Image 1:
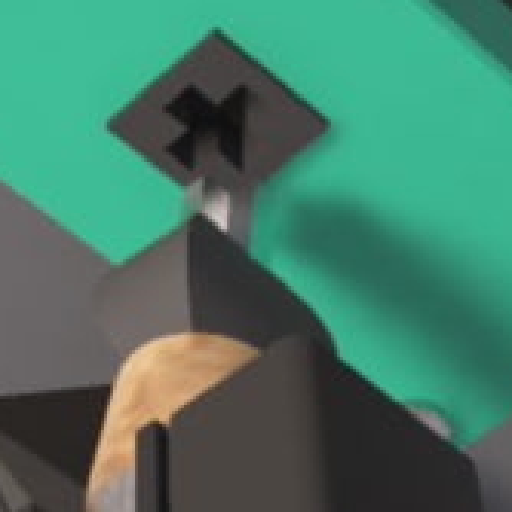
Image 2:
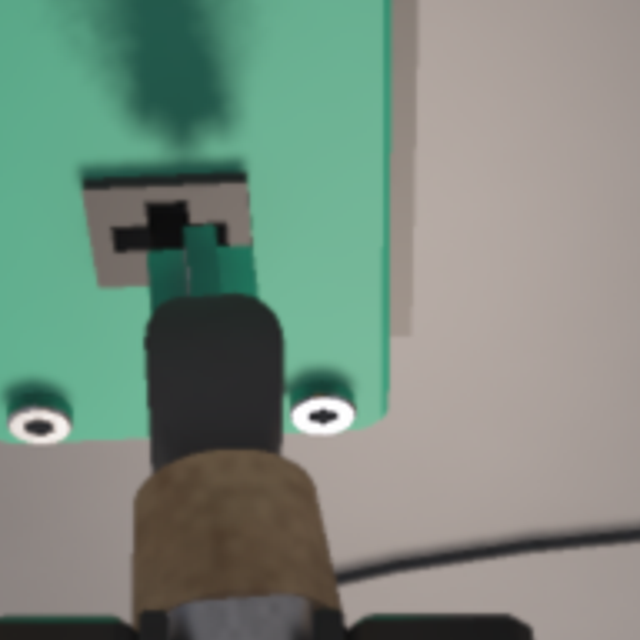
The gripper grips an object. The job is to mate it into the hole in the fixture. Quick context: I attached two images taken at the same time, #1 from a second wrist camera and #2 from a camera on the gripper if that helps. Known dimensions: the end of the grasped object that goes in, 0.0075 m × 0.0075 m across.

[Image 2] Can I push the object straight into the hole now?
Not yet. Swing the object's tail end 4° to the left, pivoting on its leading end. Twist it 3° anticlockwise, as seen from its tail end. Move the object 2.1 mm to the left and 3.7 mm away from the viewer. Then push it straight in.
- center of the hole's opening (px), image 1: (217, 129)
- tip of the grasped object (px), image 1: (229, 209)
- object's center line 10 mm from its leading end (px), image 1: (219, 302)
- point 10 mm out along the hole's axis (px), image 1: (215, 210)
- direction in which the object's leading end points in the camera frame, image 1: [0.10, -0.58, 0.81]
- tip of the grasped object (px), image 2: (199, 256)
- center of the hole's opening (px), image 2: (170, 237)
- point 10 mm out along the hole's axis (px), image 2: (170, 351)
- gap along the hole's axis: 4.5 mm
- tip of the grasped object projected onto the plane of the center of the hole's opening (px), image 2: (199, 206)
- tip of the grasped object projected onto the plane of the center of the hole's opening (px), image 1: (229, 173)
